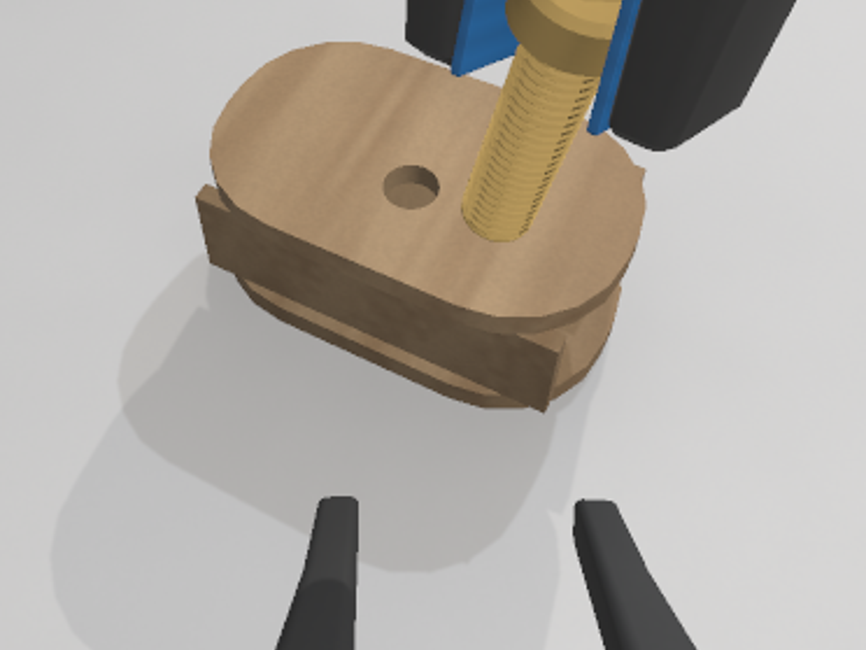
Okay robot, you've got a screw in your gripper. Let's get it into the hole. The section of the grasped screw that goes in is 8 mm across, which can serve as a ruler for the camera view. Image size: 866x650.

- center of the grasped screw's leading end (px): (496, 212)
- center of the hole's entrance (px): (411, 186)
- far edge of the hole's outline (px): (413, 165)
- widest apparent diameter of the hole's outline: 57 px
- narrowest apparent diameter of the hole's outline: 44 px
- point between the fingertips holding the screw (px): (567, 82)
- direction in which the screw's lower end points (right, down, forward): [-0.10, 0.54, 0.83]
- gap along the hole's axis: 30.4 mm
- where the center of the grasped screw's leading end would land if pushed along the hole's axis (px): (478, 356)
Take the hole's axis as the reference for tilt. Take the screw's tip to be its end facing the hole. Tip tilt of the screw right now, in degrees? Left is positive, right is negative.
+9°
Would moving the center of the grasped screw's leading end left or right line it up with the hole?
left
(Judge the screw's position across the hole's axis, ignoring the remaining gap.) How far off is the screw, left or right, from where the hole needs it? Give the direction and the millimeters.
10.6 mm right
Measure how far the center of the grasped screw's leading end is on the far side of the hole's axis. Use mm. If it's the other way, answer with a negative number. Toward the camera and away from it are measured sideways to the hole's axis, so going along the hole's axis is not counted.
-27.1
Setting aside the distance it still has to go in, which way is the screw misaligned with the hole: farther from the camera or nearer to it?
Nearer
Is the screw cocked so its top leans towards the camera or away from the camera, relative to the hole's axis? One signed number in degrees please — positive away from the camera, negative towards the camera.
-5
